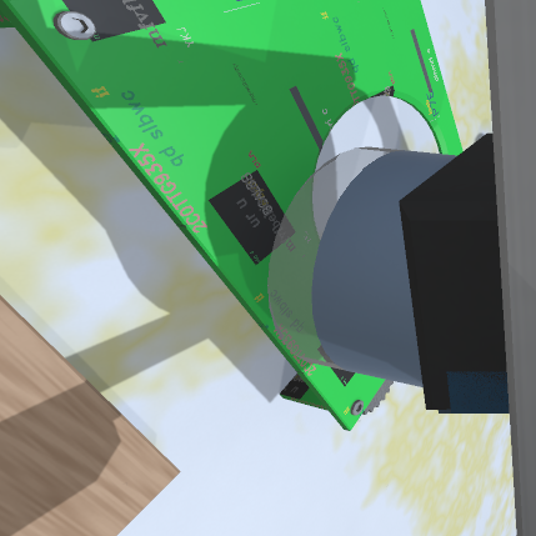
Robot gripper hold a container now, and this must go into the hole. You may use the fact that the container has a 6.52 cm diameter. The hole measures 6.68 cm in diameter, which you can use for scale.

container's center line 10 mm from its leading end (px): (387, 256)
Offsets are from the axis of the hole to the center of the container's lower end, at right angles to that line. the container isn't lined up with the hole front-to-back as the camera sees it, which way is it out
forward, toward the camera
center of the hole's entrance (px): (395, 189)
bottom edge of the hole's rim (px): (380, 282)
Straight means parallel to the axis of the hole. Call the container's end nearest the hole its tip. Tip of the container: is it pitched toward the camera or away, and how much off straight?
Toward, 4°
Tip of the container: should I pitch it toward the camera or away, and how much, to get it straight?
Away, 4°
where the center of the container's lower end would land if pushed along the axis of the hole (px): (342, 249)
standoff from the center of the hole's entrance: 6 mm
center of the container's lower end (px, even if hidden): (359, 251)
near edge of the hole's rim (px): (319, 172)
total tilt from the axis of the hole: 5 deg
